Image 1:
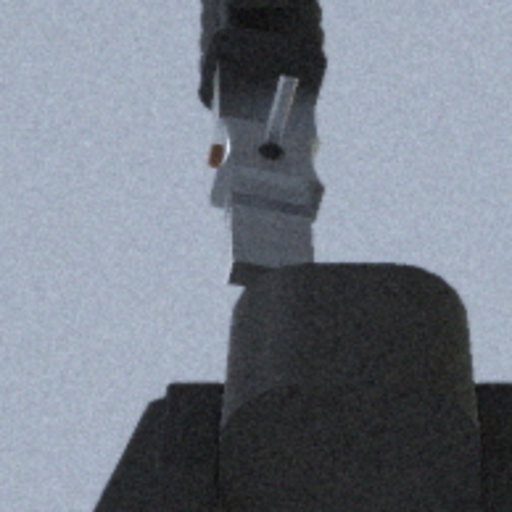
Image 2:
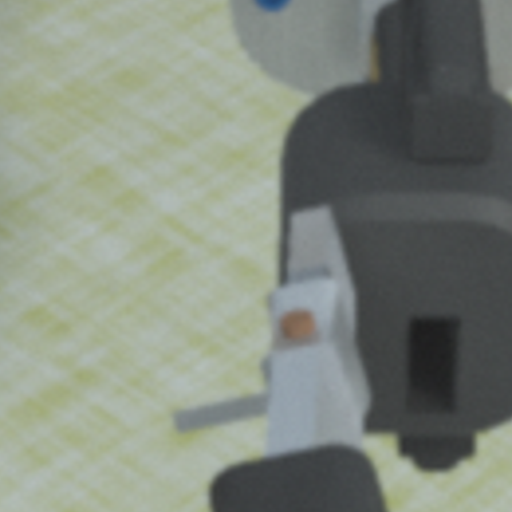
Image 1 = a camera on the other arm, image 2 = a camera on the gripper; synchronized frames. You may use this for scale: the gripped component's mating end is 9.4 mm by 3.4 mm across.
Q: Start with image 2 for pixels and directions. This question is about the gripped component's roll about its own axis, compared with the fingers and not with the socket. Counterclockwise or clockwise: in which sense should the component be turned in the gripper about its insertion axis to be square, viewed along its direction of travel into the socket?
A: Clockwise
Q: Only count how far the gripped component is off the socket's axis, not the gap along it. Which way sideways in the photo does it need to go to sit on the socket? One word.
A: right
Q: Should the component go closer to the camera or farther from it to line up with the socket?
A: Farther
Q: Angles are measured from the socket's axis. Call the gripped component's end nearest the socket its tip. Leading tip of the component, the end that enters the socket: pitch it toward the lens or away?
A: Toward the lens
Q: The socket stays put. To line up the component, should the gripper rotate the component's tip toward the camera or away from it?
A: Rotate the tip 3° toward the camera.
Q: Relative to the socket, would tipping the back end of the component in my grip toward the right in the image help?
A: Yes
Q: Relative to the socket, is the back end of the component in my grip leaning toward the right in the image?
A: No
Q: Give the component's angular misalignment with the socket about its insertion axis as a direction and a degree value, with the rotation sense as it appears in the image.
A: anticlockwise 15 deg
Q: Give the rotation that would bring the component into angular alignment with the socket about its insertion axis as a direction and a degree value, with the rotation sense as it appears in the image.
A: clockwise 15 deg
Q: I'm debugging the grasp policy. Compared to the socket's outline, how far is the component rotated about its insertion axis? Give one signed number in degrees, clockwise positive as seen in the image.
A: -15°
